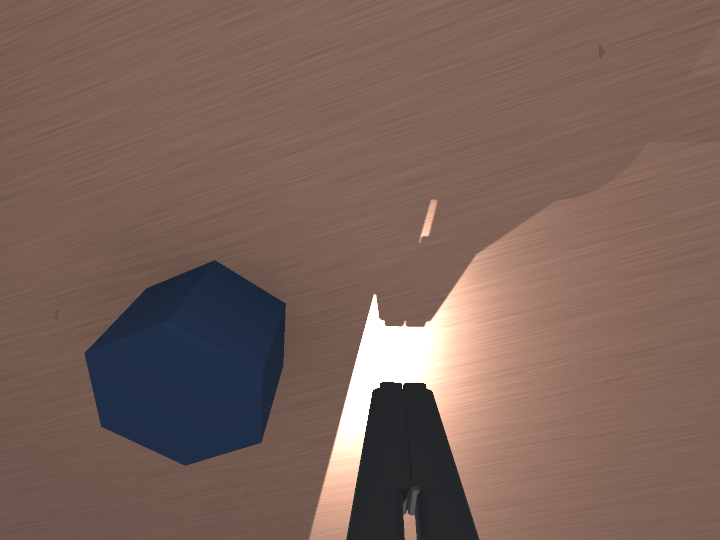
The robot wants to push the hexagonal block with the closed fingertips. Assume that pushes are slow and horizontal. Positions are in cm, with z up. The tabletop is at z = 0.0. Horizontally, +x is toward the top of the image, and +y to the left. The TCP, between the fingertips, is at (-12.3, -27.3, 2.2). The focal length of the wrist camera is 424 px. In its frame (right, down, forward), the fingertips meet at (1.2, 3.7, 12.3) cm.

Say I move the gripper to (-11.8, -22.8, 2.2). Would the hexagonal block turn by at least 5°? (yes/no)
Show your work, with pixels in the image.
The push goes from (401, 396) to (246, 380).
In the image, it goes mostly left.
The center of mass is at (200, 360). Projected to the push's height, it's at (192, 374).
The push's line passes through the center of mass.
Pushing left, through the center of mass, slides it with almost no turn.
Answer: no
